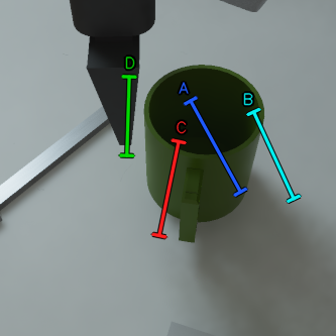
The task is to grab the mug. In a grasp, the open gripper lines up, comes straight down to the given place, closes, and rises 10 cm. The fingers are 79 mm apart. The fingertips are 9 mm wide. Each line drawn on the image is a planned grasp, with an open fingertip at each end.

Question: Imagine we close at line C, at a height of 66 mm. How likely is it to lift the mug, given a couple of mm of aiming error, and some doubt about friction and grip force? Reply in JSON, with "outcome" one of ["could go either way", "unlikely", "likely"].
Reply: {"outcome": "likely"}
